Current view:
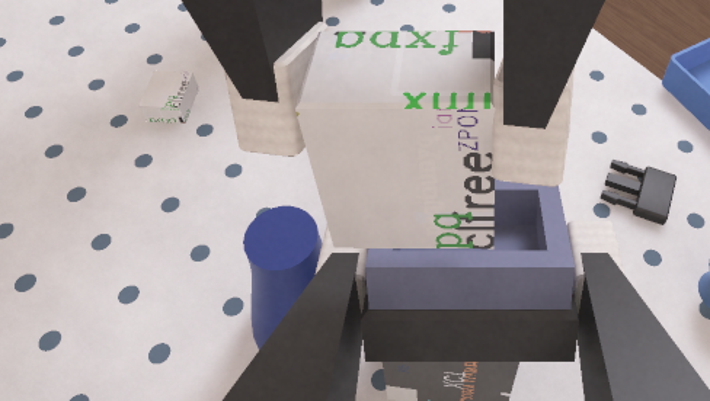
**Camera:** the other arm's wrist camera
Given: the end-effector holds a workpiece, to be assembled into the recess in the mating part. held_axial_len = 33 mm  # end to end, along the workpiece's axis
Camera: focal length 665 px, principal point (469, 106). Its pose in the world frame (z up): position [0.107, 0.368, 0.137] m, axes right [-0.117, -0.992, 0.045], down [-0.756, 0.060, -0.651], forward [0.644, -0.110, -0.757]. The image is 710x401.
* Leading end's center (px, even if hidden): (417, 210)
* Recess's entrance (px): (469, 218)
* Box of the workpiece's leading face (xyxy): [338, 176, 490, 247]
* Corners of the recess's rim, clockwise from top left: (401, 189), (538, 189), (547, 250), (392, 250)
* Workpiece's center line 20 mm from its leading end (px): (408, 129)
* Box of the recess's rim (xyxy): [392, 189, 547, 250]
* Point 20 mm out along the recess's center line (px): (469, 131)
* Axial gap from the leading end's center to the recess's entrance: 12.5 mm
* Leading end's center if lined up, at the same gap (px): (469, 165)
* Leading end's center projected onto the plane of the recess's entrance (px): (420, 265)
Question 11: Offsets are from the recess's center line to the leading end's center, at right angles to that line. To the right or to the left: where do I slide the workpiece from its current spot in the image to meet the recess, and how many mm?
To the right, 9.6 mm
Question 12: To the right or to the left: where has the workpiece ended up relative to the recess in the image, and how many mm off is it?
To the left, 9.6 mm
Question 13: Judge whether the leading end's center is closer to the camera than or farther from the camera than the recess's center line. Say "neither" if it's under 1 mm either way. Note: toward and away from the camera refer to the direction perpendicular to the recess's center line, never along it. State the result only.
Closer
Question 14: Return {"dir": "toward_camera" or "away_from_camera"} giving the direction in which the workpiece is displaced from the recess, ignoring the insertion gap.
{"dir": "toward_camera"}
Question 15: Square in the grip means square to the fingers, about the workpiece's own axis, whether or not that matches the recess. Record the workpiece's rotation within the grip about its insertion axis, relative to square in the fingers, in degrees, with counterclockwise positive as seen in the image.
+10°
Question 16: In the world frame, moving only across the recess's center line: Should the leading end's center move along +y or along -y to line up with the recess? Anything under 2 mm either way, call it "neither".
-y
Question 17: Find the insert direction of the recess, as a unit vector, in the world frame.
[-0.36, 0.00, -0.93]
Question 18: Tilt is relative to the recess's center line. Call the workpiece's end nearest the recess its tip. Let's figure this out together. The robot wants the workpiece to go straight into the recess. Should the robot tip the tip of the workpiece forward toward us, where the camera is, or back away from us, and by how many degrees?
Forward toward us, 15 degrees.
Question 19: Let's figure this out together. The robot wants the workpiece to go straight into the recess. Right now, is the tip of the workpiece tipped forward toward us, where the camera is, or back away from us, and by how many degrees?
Back away from us, 15 degrees.
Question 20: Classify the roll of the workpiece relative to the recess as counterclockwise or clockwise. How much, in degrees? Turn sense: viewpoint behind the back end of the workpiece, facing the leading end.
1 degree clockwise
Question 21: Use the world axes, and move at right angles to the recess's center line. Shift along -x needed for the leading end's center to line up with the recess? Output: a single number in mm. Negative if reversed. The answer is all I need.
-11.7
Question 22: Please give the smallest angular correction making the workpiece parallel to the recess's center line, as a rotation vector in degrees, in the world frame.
[3, 15, -1]
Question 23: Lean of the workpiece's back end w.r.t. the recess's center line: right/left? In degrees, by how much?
2 degrees left
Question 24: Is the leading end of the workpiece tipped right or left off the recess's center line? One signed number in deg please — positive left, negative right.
-2
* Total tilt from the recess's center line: 15 degrees
